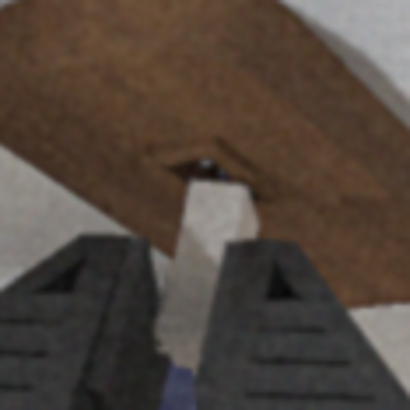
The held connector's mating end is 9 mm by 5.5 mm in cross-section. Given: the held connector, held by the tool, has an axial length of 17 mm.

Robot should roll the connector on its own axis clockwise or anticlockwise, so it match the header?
anticlockwise
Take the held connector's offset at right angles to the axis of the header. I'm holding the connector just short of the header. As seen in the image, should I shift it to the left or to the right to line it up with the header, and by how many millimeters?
To the left, 1.7 mm
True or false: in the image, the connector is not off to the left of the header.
True
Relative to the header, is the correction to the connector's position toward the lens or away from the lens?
Toward the lens
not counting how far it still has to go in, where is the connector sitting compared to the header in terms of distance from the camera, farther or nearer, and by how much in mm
farther, 1.3 mm
